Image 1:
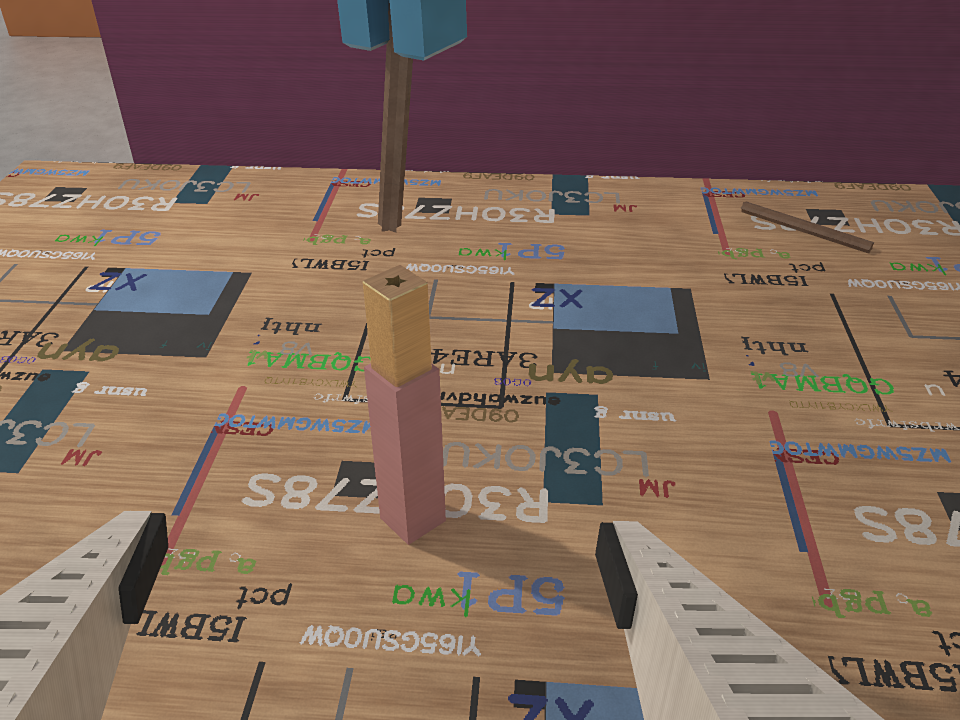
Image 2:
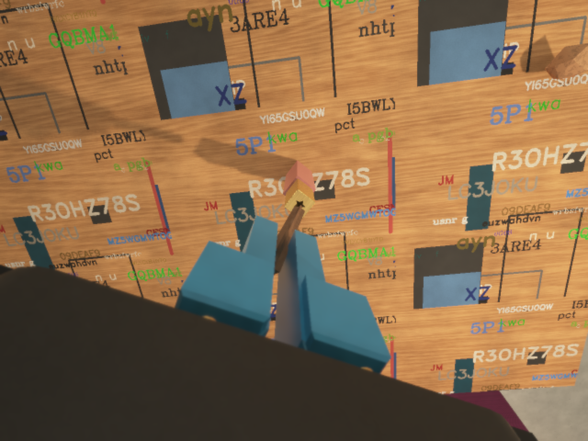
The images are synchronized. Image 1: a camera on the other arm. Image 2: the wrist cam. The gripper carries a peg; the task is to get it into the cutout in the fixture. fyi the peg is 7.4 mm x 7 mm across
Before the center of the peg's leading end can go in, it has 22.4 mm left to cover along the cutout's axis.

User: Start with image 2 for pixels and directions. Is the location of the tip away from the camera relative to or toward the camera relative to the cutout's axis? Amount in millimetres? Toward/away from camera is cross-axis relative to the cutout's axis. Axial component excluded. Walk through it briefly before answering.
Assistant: Image 2: tip at [299, 210], cutout at [299, 205]
Image 1: tip at [389, 226], cutout at [395, 281]
Let g be the gap along the axis, d the offset away from image 2's camera, and s the offset to the right in image 2
s ≈ -0.5 mm
In image 2 it looks 3.2 mm out along the axis: 0.29 g + 0.96 d = 3.2
In image 1 it looks 17.1 mm out along the axis: 0.85 g + 0.51 d + 0.15 s = 17.1
Solving: g = 22.2 mm, d = -3.4 mm
So: 3.4 mm toward

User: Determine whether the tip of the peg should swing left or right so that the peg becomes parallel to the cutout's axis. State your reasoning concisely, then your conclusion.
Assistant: Tip at [299, 210]
50 mm back along its center line: [285, 238]
If it were straight, that would be at [299, 243]
The difference has a component of 14.4 px left
At about 2.14 px/mm, that's 14.4 / 2.14 = 6.7 mm
Its back end leans asin(6.7 / 50) = 8° that way, so its tip points right
So: left

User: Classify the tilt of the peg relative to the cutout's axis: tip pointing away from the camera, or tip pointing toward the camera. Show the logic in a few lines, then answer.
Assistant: Tip at [299, 210]
50 mm back along its center line: [285, 238]
If it were straight, that would be at [299, 243]
The difference has a component of 4.9 px toward the camera
At about 1.97 px/mm, that's 4.9 / 1.97 = 2.5 mm
Its back end leans asin(2.5 / 50) = 3° that way, so its tip points away from the camera
So: away

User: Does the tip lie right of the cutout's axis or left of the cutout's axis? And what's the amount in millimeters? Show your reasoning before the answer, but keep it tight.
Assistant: Tip at [299, 210], cutout at [299, 205]
Gap along the axis ≈ 22.4 mm
Pushed straight in, it lands at [298, 200]
Its miss has a component of 0.8 px left
Scale that way ≈ 1.44 px/mm
Offset = 0.8 / 1.44 = 0.6 mm
So: 0.6 mm left

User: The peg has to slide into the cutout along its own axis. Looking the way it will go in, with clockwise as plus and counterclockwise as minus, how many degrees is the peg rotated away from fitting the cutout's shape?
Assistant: -15°

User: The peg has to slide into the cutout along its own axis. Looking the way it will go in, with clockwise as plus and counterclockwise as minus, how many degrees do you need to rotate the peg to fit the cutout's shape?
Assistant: +15°
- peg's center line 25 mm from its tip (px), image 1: [393, 155]
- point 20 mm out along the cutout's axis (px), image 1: [390, 228]
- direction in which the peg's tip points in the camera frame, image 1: [-0.11, 0.75, 0.65]
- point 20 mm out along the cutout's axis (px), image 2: [299, 214]
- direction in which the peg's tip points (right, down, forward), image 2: [0.16, -0.28, 0.95]
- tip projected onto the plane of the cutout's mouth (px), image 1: [394, 287]

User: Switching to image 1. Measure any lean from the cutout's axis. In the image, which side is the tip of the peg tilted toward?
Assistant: Left

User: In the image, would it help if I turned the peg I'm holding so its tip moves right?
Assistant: Yes
